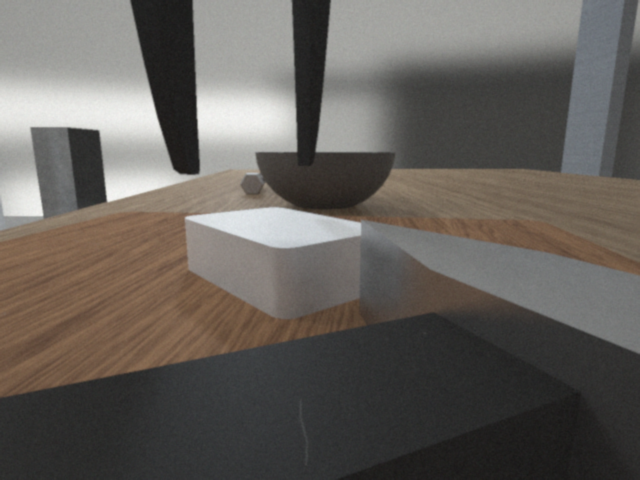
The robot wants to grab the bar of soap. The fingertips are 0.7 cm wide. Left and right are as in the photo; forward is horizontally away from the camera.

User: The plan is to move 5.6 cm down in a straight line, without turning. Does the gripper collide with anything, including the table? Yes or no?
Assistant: Yes
